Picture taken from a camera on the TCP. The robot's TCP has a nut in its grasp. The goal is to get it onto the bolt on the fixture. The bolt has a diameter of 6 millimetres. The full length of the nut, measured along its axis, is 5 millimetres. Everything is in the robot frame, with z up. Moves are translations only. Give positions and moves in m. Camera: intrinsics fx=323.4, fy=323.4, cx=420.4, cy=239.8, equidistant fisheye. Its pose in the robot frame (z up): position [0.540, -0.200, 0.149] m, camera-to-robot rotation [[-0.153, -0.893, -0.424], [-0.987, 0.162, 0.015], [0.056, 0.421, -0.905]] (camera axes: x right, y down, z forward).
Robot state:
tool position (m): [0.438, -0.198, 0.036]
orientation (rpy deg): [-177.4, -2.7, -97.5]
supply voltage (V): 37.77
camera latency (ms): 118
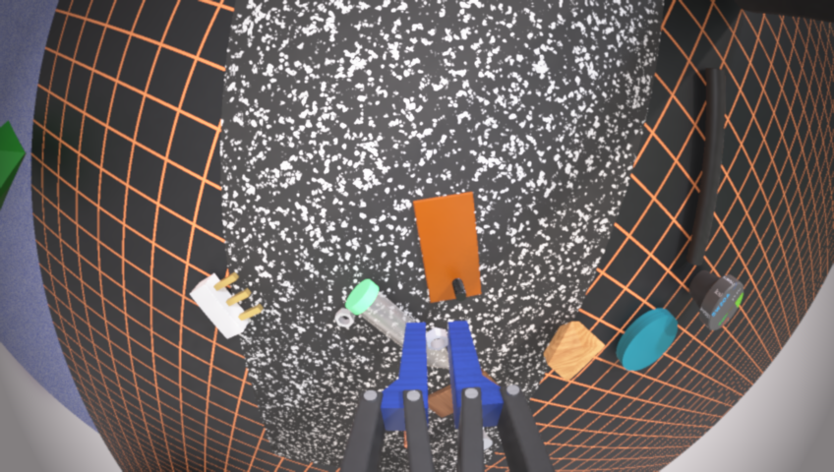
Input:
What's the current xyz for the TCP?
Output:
[0.438, -0.198, 0.036]

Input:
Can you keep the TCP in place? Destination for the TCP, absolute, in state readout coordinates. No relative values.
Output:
[0.438, -0.198, 0.036]

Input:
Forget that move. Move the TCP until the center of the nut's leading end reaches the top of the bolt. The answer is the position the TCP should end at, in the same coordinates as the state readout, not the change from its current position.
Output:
[0.444, -0.214, 0.017]
